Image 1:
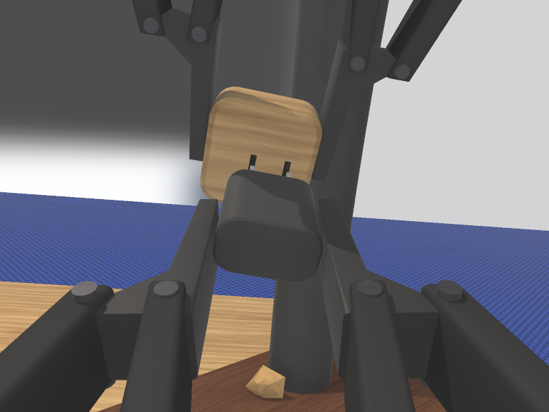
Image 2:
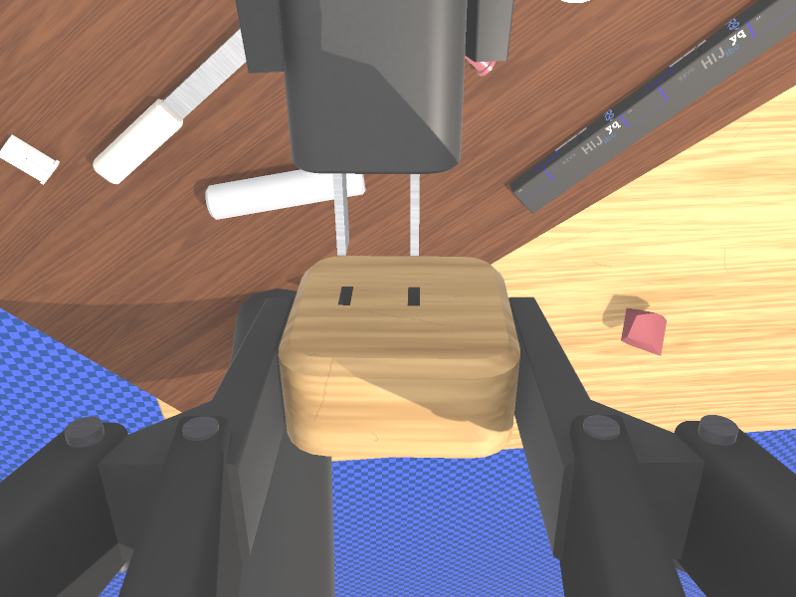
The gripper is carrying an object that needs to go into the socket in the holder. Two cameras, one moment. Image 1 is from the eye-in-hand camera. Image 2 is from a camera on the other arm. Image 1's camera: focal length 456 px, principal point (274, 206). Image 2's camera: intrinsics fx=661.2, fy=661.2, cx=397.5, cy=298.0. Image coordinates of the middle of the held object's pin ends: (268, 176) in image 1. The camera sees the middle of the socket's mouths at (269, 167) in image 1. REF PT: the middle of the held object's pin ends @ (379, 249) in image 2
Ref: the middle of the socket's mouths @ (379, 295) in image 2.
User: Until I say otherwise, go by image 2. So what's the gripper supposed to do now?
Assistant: It's lined up and straight, so slide it straight in.

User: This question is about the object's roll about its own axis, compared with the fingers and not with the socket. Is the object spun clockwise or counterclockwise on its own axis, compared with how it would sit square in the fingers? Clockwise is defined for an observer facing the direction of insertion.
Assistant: clockwise
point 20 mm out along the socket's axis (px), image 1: (268, 189)
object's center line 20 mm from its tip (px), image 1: (268, 201)
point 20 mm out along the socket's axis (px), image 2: (377, 194)
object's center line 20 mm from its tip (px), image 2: (376, 139)
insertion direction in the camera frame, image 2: [0.01, 0.87, 0.50]
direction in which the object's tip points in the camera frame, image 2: [0.01, 0.86, 0.50]
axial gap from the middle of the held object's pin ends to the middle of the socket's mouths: 9.6 mm
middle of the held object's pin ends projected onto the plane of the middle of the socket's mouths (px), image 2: (380, 296)
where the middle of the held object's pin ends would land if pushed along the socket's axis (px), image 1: (269, 166)
